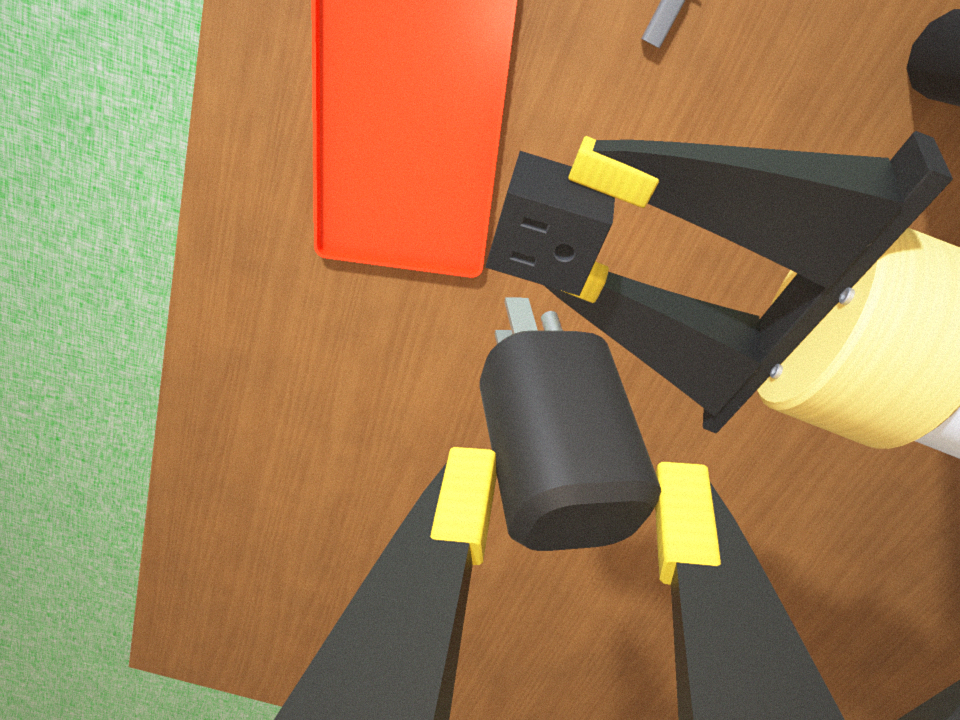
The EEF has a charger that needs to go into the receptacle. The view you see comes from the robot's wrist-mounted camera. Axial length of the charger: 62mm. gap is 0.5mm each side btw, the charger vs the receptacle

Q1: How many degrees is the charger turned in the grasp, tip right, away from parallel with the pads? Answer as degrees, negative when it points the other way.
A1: -17

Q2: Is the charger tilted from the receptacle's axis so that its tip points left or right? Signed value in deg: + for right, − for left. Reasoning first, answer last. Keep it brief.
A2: Tip at [528, 315]
50 mm back along its center line: [573, 477]
If it were straight, that would be at [496, 465]
The difference has a component of 79.2 px right
At about 4.52 px/mm, that's 79.2 / 4.52 = 17.5 mm
Its tail end leans asin(17.5 / 50) = 20° that way, so its tip points left
Answer: -20

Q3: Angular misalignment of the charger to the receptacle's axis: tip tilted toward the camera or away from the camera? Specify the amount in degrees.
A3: 3° toward

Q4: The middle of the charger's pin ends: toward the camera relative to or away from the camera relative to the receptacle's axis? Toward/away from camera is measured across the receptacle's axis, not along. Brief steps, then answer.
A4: Tip at [528, 315], receptacle at [545, 247]
Gap along the axis ≈ 26.0 mm
Pushed straight in, it lands at [540, 258]
Its miss has a component of 12.0 px away from the camera
Scale that way ≈ 2.73 px/mm
Offset = 12.0 / 2.73 = 4.4 mm
Answer: Away

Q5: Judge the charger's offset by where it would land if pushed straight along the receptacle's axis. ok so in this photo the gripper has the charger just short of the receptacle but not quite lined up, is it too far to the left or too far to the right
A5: too far to the left

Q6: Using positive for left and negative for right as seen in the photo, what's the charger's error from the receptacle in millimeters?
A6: +0.6 mm
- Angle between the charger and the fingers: 19°
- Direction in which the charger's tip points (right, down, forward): [-0.16, -0.77, 0.62]
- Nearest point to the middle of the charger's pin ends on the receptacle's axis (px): [533, 304]
